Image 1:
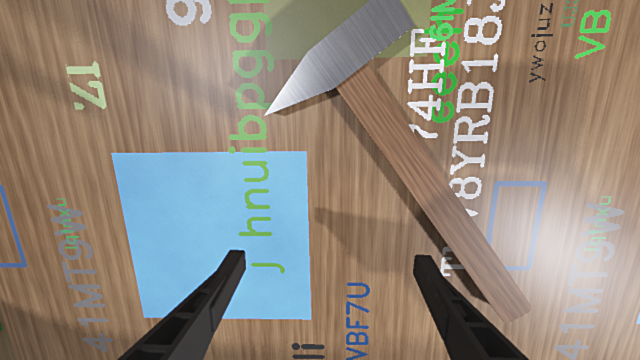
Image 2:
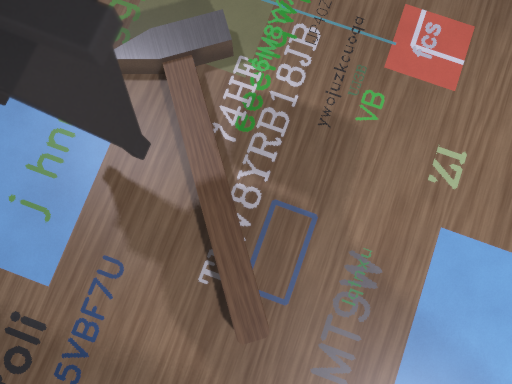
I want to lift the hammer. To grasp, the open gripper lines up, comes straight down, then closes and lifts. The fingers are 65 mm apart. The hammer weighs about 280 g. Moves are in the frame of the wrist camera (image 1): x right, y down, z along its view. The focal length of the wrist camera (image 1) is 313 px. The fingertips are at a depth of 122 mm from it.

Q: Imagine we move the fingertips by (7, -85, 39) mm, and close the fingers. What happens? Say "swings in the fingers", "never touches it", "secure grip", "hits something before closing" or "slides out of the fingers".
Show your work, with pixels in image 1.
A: Open fingertips: (276, 76) and (403, 77)
Their height above the table: 19 mm
Way in: clear.
The fingers overlap it by 3 mm from their tips.
Width at the pads: 35 mm
Once gripped, the pads press on it about 15° from head-on.
Weight: about 280 g
Center of mass: (356, 75), 19 mm horizontally from the middle of where it's gripped
The pads can hold that.
Answer: secure grip
